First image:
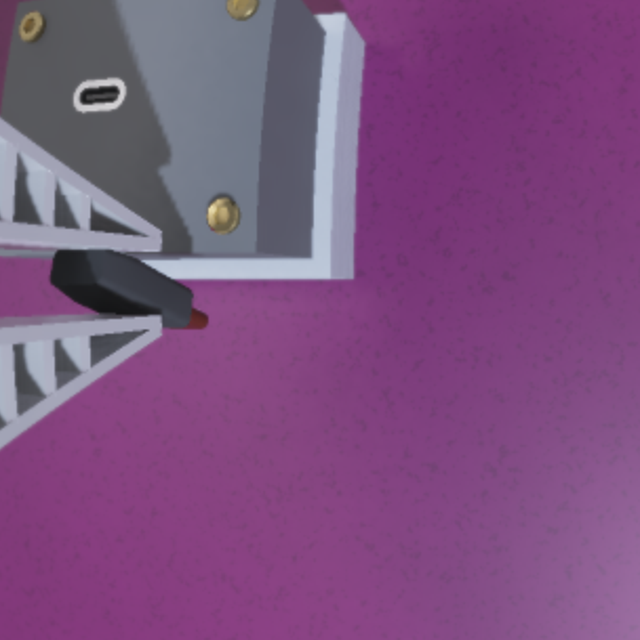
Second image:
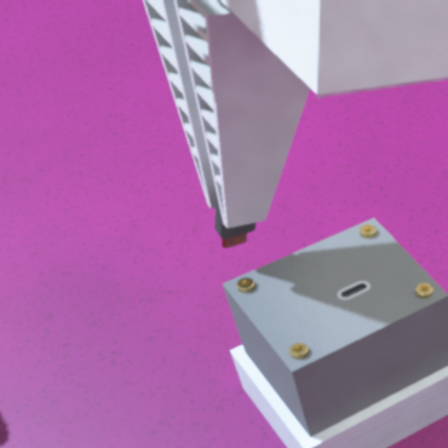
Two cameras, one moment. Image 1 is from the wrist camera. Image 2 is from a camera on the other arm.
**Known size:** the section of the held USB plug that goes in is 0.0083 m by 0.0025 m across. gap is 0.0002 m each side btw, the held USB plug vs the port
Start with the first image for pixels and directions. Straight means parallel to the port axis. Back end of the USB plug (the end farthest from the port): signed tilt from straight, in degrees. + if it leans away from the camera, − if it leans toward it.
12°

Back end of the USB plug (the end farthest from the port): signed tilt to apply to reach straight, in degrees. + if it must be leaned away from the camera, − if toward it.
-12°

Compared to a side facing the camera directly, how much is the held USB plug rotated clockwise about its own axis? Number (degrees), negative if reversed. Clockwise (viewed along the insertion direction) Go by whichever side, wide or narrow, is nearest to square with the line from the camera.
-20

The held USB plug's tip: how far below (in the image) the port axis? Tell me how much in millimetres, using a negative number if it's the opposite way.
31.6

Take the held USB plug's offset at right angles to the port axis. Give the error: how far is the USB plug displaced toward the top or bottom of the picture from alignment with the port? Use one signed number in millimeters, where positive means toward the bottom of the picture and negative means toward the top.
+31.6 mm

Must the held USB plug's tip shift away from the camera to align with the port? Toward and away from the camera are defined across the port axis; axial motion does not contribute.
yes

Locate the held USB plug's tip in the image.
[187, 321]

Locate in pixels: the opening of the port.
[99, 95]

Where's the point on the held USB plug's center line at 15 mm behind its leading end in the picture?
[129, 293]

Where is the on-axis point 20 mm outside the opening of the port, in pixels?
[33, 65]

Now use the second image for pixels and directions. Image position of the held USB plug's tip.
[234, 243]

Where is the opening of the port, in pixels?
[353, 290]

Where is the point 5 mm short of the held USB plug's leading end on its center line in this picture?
[234, 233]

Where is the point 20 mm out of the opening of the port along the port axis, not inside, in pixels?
[344, 240]

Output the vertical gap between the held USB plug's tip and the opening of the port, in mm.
3.9

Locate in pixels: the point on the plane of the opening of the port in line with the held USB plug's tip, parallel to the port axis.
[236, 252]

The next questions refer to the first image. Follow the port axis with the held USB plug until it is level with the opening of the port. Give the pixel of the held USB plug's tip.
[198, 320]
